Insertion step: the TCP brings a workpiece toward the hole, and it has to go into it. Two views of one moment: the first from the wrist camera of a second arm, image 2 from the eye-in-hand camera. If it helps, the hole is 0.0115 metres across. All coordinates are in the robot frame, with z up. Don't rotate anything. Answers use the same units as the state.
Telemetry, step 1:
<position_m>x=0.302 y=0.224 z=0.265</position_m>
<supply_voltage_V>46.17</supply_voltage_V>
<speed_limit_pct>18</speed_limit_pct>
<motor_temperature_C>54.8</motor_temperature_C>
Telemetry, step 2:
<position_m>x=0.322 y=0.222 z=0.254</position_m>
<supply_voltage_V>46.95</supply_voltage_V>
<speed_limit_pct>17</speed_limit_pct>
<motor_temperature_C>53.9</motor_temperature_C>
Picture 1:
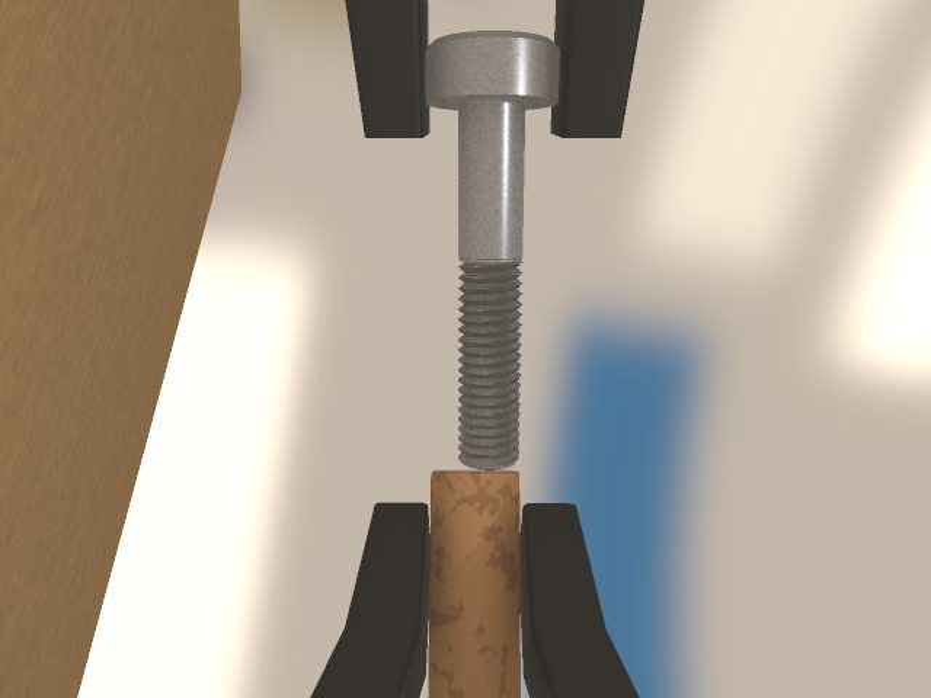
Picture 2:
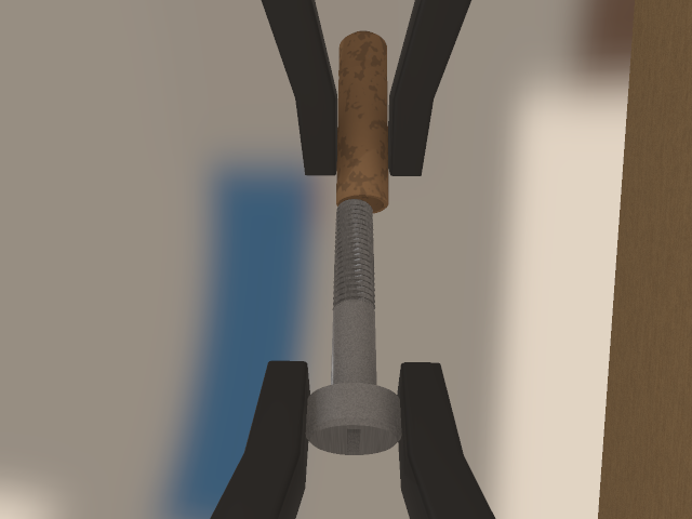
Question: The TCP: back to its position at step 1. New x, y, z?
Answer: x=0.302 y=0.224 z=0.265
